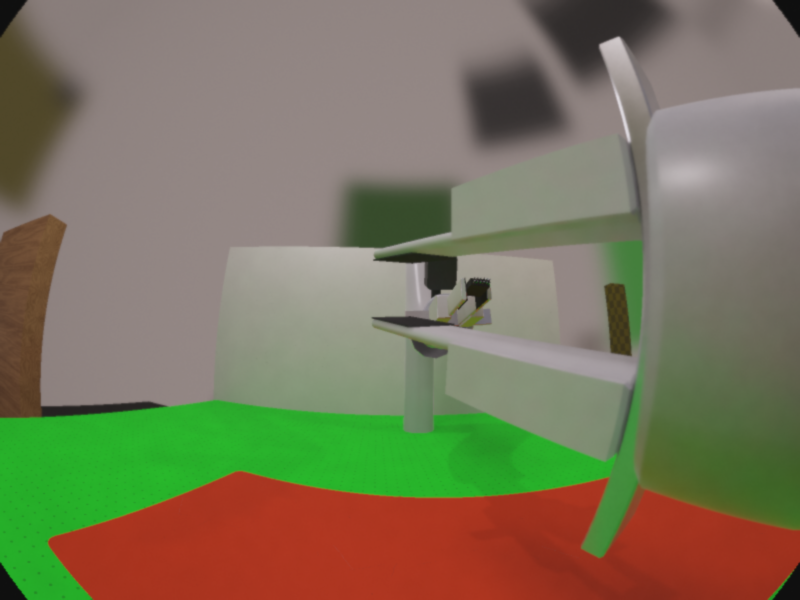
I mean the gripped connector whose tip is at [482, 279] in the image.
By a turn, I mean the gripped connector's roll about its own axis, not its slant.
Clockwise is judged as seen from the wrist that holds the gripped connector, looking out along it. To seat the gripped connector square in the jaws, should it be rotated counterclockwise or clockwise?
Clockwise

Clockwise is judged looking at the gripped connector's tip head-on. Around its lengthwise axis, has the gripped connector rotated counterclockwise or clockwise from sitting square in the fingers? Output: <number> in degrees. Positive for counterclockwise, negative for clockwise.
-7

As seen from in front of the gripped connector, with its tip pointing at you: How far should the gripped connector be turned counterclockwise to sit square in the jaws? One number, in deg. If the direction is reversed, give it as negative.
7
